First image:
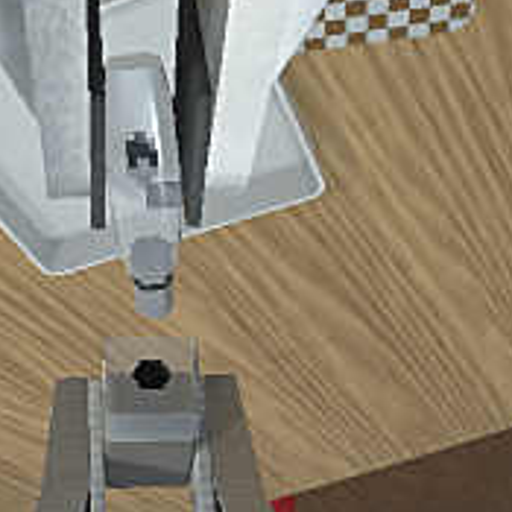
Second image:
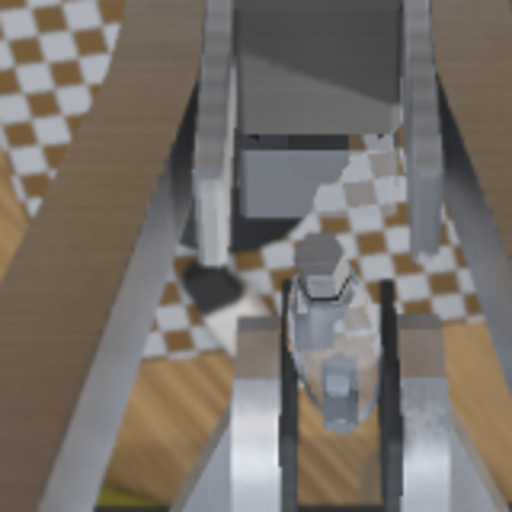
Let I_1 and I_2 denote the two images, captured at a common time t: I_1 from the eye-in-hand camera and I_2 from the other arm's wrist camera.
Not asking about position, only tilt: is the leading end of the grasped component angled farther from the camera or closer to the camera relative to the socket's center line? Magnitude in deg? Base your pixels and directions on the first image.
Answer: Closer, 16 degrees
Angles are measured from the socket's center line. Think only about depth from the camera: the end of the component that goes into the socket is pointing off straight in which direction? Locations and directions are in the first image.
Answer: Toward the camera
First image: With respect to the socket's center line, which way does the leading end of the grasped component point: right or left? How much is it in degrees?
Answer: Right, 7 degrees
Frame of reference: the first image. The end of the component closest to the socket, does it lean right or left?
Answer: It leans right.
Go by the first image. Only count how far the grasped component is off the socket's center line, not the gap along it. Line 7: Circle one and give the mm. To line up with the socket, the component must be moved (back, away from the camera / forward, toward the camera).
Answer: Forward, toward the camera, 2 mm
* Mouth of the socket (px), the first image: (151, 374)
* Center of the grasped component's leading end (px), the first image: (155, 307)
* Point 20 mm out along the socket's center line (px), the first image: (158, 285)
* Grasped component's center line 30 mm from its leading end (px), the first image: (136, 97)
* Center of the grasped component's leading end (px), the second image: (319, 253)
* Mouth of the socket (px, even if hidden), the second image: (318, 161)
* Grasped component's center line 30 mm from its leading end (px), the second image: (344, 383)
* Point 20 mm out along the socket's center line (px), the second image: (319, 319)
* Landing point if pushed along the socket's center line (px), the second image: (318, 147)
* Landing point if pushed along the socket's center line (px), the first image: (151, 364)
